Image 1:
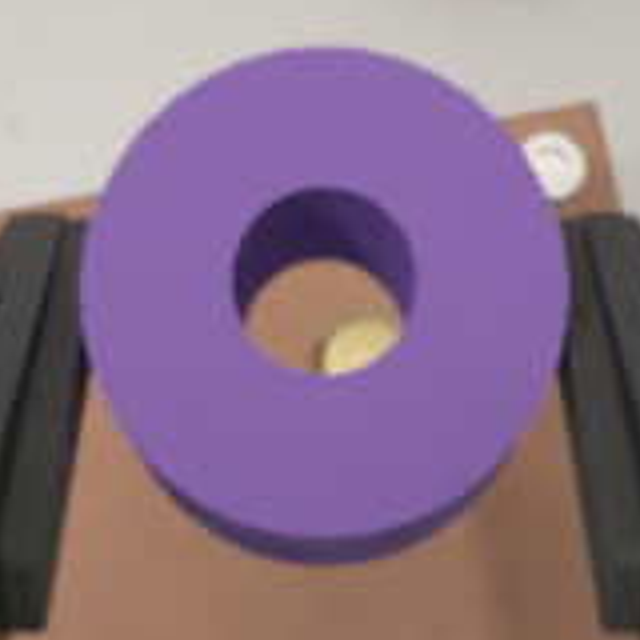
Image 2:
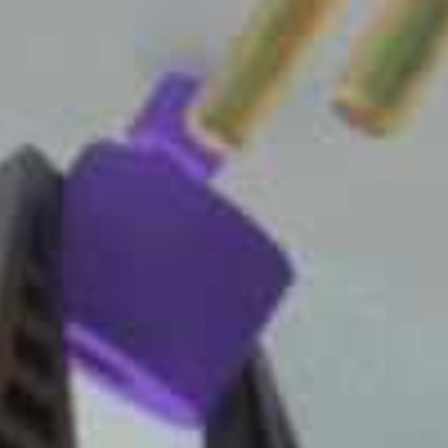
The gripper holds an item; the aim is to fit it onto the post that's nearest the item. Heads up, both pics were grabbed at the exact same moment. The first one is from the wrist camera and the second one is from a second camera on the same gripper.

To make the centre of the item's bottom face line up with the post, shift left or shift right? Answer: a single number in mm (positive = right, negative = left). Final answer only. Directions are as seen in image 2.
-2.3

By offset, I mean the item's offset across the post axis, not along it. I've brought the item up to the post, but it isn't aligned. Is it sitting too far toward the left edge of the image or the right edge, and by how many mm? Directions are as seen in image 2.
The right edge, 2.3 mm

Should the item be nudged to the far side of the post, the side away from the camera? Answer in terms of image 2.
No

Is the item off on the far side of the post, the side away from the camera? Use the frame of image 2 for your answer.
Yes
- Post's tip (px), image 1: (367, 364)
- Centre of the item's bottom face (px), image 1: (324, 341)
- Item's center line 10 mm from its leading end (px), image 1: (324, 308)
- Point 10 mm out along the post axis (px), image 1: (370, 334)
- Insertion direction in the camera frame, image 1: [0.00, 0.43, 0.90]
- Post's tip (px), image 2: (209, 140)
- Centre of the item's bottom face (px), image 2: (189, 213)
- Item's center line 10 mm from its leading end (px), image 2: (135, 296)
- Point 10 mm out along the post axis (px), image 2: (156, 221)
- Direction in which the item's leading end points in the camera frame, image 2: [0.53, -0.80, 0.26]
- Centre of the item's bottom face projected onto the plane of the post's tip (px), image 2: (226, 155)
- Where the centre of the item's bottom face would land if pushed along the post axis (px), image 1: (324, 362)

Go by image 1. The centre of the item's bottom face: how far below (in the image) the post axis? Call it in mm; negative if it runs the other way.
-0.1

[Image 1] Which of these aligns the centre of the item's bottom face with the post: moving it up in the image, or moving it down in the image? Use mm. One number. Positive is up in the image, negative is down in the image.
-0.1
